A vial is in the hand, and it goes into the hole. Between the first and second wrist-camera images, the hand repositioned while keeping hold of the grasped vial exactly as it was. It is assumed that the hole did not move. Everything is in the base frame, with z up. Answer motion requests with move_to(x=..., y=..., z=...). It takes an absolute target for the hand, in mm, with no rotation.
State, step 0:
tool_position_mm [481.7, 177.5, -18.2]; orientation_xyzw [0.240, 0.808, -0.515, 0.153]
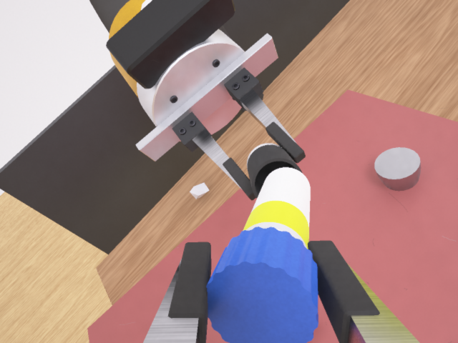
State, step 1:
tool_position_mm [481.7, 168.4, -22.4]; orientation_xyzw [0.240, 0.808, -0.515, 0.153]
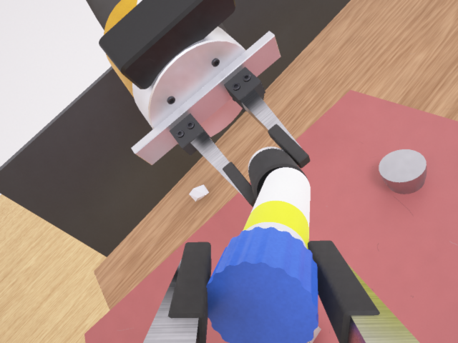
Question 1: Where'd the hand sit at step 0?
[481.7, 177.5, -18.2]

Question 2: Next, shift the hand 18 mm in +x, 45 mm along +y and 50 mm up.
move_to(x=499.7, y=213.4, z=27.6)
